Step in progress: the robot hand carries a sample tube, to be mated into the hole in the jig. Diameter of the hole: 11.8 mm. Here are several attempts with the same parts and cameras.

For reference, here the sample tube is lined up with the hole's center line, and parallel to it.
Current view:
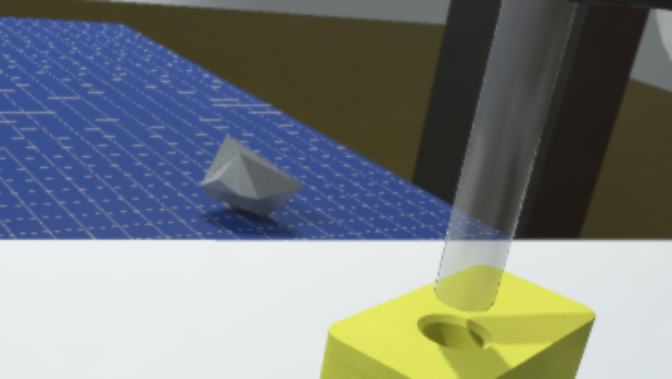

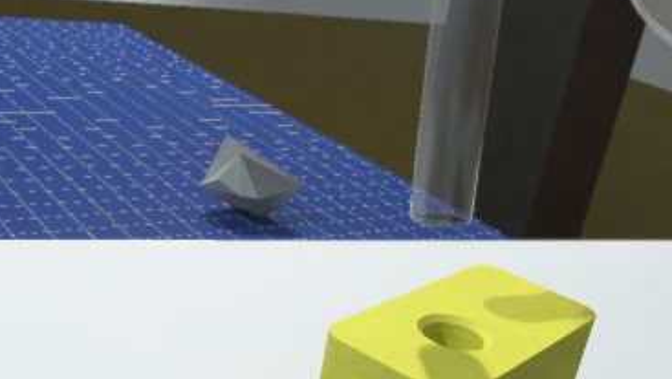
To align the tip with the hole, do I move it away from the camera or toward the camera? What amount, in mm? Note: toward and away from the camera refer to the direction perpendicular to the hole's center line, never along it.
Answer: Toward, 4.3 mm
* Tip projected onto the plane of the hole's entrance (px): [418, 312]

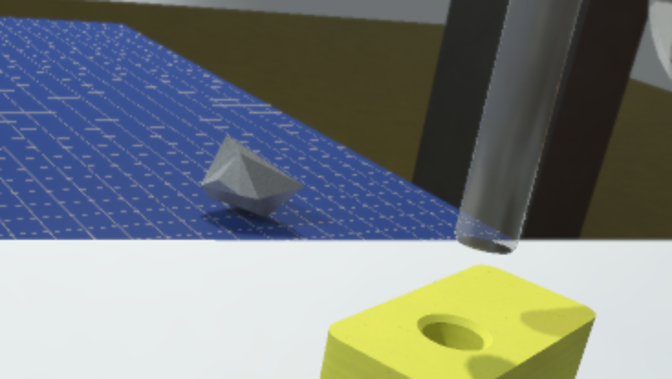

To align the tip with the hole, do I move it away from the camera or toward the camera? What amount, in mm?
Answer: Toward, 2.7 mm
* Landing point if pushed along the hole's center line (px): [462, 327]

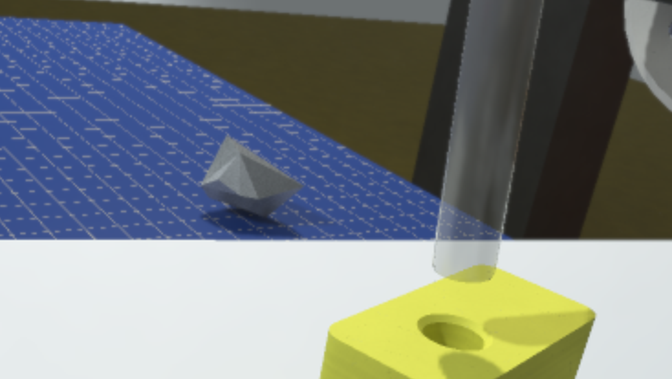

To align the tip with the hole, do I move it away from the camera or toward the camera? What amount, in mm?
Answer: Away, 2.0 mm
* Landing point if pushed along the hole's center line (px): [446, 334]

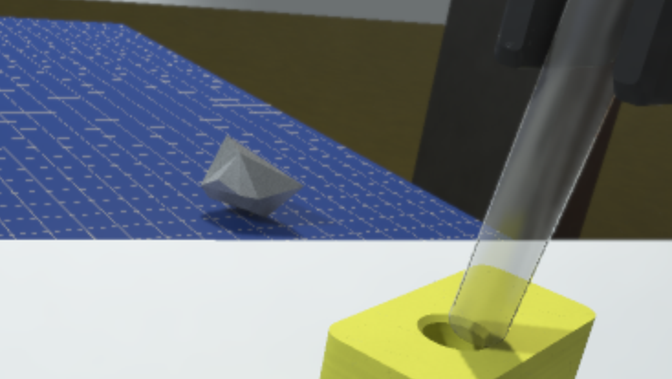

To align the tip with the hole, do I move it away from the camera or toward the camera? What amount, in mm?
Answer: Toward, 1.1 mm
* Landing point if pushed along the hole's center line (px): [474, 334]

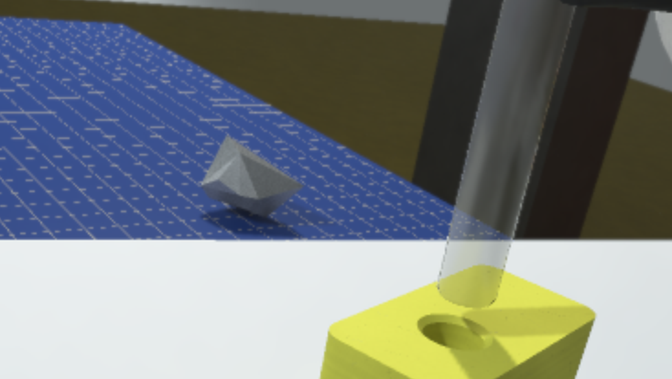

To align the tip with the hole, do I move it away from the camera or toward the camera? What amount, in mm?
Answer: Toward, 3.7 mm
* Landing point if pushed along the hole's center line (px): [458, 323]

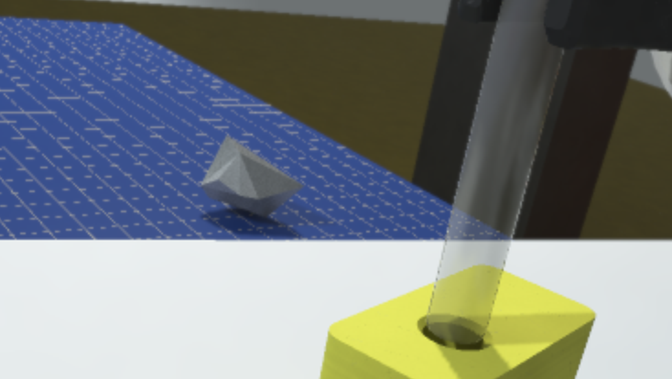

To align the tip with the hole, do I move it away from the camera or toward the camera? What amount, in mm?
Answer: Toward, 0.1 mm
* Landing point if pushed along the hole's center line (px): [454, 331]

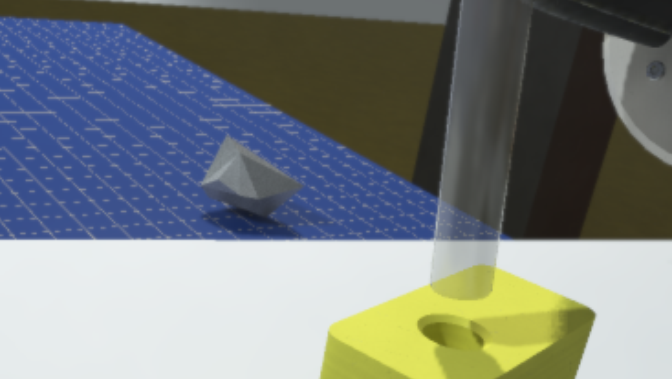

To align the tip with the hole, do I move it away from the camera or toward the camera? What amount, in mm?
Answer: Away, 1.6 mm
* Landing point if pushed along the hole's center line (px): [449, 334]
